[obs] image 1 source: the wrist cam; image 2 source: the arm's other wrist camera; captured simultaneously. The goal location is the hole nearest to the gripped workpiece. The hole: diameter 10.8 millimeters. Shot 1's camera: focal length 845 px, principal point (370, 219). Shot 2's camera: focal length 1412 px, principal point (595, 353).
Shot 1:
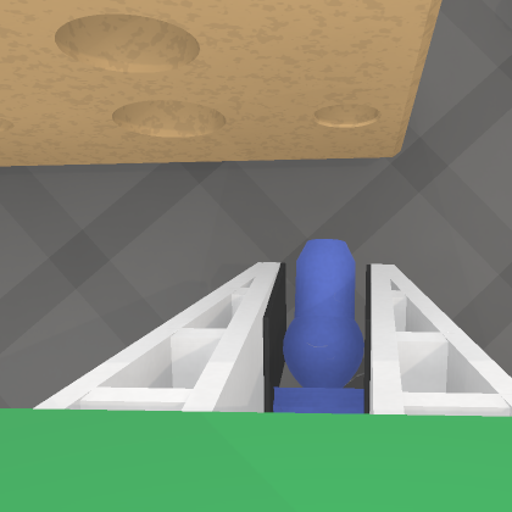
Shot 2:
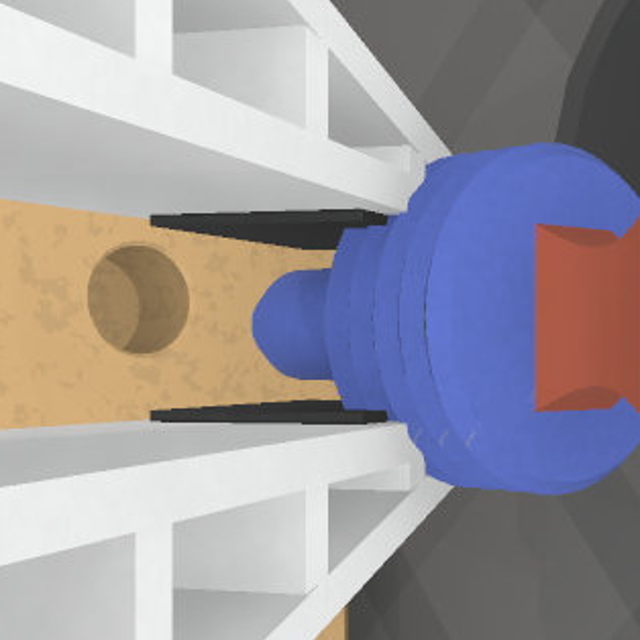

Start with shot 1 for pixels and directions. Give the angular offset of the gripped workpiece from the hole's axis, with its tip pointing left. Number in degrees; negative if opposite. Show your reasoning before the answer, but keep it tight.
Tip at (326, 242)
20 mm back along its center line: (323, 366)
If it were straight, that would be at (329, 366)
The difference has a component of 6.8 px left
At about 6.31 px/mm, that's 6.8 / 6.31 = 1.1 mm
Its rear end leans asin(1.1 / 20) = 3° that way, so its tip points right
Final answer: -3
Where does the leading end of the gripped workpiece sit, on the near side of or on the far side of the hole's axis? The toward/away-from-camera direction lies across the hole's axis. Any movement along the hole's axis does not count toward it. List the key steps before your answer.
Shot 1: tip at (326, 242), hole at (346, 116)
Shot 2: tip at (281, 325), hole at (143, 299)
Let g be the gap along the axis, d the offset away from shot 1's camera, and s the offset to the right in shot 1
s ≈ -4.0 mm
In shot 1 it looks 20.4 mm out along the axis: 0.94 g + 0.34 d = 20.4
In shot 2 it looks 11.2 mm out along the axis: 0.49 g + 0.85 d + 0.17 s = 11.2
Solving: g = 21.0 mm, d = 1.9 mm
Final answer: Far side
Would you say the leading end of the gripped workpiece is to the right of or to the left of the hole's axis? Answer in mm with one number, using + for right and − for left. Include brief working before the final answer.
Tip at (326, 242), hole at (346, 116)
Gap along the axis ≈ 21.1 mm
Pushed straight in, it lands at (323, 120)
Its miss has a component of 23.6 px left
Scale that way ≈ 5.94 px/mm
Offset = 23.6 / 5.94 = 4.0 mm
Final answer: -4.0
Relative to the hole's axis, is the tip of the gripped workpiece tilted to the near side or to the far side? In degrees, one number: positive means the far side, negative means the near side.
0
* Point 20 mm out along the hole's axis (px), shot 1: (350, 233)
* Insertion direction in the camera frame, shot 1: [-0.04, -0.98, 0.22]
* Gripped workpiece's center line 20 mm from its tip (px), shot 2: (429, 322)
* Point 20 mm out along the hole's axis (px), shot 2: (258, 281)
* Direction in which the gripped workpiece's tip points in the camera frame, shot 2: [-0.74, 0.00, 0.68]
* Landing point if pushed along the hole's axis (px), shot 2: (158, 339)
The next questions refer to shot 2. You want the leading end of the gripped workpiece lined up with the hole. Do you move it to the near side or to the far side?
Near side
